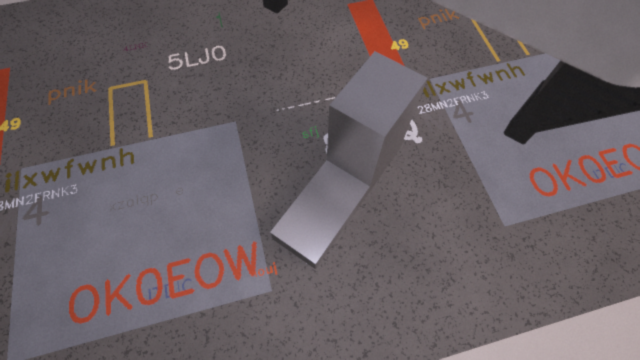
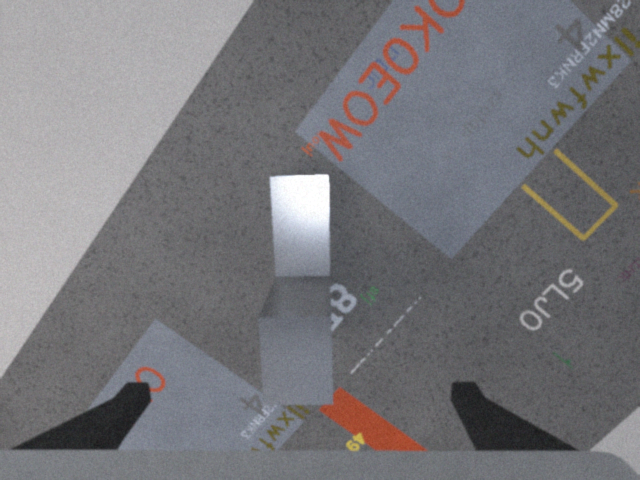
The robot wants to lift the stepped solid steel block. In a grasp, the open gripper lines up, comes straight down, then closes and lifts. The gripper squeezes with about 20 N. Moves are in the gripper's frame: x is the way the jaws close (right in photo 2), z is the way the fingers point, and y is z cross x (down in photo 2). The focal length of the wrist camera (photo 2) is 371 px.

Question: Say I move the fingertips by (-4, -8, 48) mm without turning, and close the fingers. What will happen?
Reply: It's held firmly, and lifts cleanly.

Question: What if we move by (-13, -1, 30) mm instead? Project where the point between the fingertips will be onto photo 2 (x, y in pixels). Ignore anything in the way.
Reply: (273, 346)

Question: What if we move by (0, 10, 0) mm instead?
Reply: (300, 416)

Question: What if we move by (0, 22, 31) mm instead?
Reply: (305, 392)

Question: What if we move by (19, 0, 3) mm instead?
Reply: (353, 386)

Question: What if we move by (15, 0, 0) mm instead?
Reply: (342, 391)

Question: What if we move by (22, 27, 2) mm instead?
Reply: (361, 454)
